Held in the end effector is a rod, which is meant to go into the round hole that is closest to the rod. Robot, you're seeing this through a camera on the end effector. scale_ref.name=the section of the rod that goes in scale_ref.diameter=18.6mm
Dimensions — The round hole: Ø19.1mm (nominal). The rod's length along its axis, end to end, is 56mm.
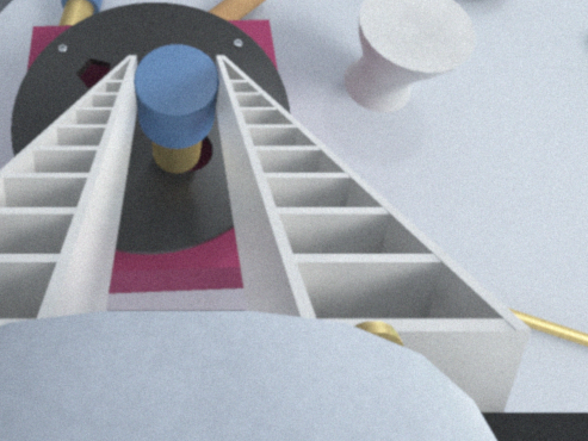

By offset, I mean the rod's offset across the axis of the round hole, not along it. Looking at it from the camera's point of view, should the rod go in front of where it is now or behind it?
behind
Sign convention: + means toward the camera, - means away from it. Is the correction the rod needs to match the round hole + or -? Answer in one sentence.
The correction is -.
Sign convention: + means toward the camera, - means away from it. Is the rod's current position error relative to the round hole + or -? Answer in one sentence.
The error is +.
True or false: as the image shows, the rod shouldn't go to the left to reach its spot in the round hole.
True
